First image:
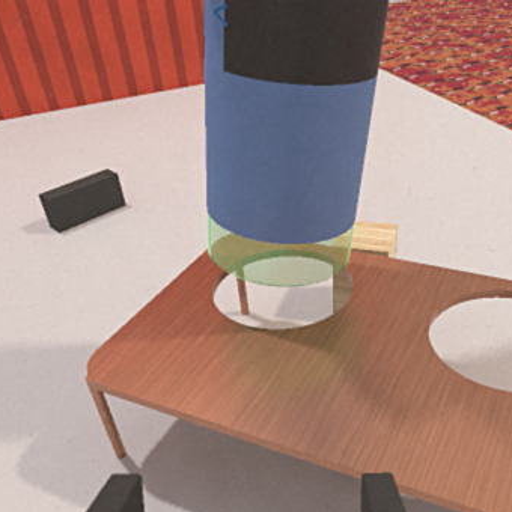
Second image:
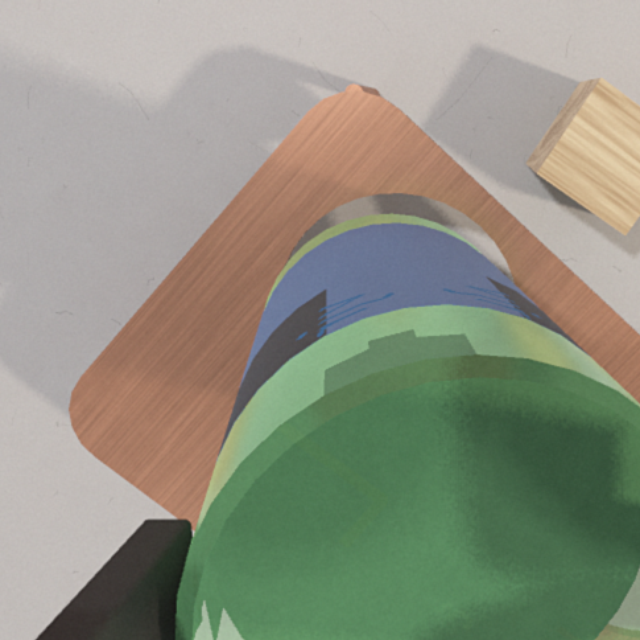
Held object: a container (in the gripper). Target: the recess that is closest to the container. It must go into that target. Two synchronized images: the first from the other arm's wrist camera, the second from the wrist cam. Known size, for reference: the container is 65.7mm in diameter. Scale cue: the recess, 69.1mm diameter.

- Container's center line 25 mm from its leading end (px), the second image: (397, 362)
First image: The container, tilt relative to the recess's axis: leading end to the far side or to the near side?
Near side
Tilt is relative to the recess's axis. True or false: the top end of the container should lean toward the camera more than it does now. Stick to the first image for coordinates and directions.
True
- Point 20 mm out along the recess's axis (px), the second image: (393, 331)
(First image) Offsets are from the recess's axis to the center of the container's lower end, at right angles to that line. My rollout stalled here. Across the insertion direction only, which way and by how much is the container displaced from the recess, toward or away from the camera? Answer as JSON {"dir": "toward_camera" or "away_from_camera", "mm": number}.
{"dir": "toward_camera", "mm": 2}
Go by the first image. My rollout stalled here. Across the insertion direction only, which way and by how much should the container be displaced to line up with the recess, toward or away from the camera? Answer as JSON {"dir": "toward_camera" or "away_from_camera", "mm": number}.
{"dir": "away_from_camera", "mm": 2}
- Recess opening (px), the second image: (398, 314)
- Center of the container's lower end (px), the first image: (278, 252)
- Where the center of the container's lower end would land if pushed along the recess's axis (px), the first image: (281, 287)
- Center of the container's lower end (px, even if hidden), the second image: (390, 337)
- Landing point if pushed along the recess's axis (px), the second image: (395, 320)
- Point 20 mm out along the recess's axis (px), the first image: (279, 249)
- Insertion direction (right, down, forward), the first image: [0.06, 0.75, 0.66]
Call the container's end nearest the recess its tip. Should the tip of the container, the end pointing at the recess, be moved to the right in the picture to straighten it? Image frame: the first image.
Yes
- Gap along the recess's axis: 20 mm
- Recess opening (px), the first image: (282, 285)
